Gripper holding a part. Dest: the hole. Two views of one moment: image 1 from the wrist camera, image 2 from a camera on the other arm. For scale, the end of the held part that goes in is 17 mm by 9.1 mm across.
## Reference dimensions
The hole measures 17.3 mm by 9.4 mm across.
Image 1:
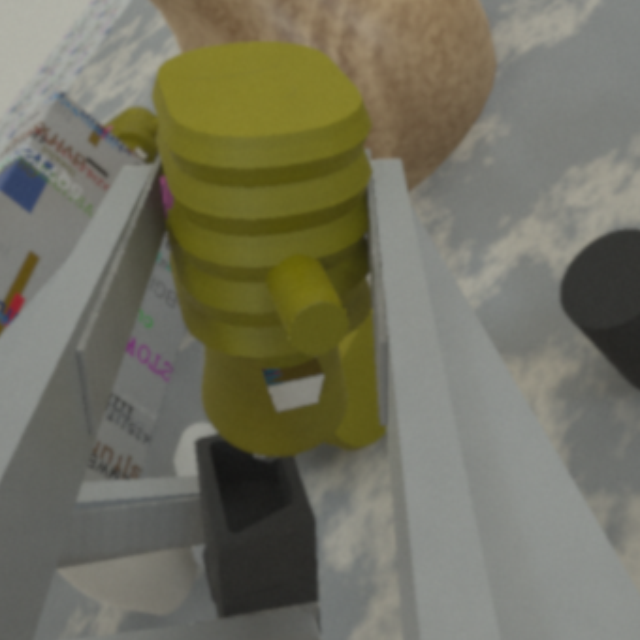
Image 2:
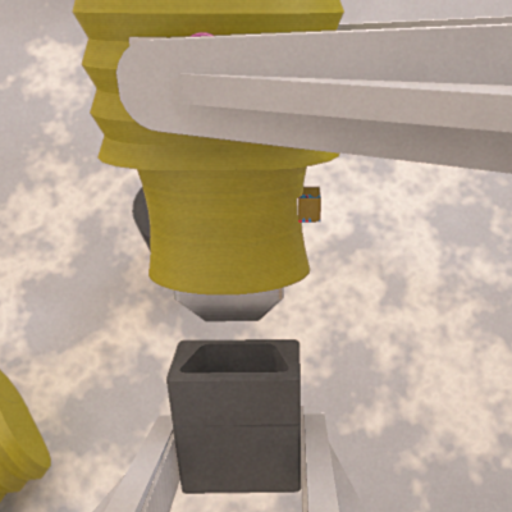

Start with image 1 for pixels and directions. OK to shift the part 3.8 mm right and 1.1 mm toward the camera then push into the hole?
No. That move goes the wrong way. Move the part 3.8 mm left and 1.1 mm toward the camera. Then push it straight in.
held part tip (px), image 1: (276, 435)
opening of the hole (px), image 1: (251, 477)
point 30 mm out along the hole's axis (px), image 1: (237, 292)
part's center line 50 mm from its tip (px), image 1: (256, 93)
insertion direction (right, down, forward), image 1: [0.00, 0.93, 0.38]
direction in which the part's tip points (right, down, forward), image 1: [0.00, 0.93, 0.38]
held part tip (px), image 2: (233, 314)
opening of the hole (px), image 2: (236, 357)
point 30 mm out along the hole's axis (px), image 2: (223, 169)
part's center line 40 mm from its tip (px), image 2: (213, 37)
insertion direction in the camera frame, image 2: [0.00, 0.85, 0.52]
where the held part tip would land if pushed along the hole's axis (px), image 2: (235, 345)
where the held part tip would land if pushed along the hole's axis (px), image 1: (278, 468)
